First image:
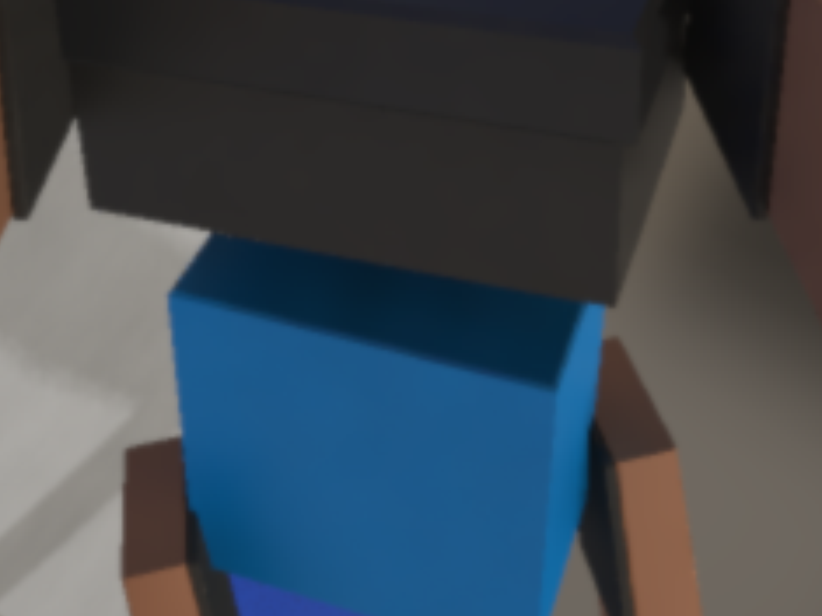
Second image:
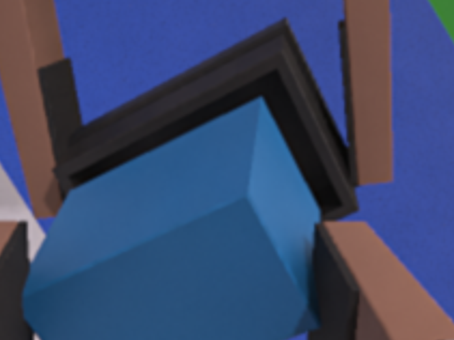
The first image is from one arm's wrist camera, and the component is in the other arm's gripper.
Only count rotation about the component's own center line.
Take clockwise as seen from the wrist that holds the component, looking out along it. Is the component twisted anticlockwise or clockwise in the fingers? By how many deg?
Anticlockwise, 30°
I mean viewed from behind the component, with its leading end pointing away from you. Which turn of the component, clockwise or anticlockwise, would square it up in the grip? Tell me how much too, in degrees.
Clockwise, 30°
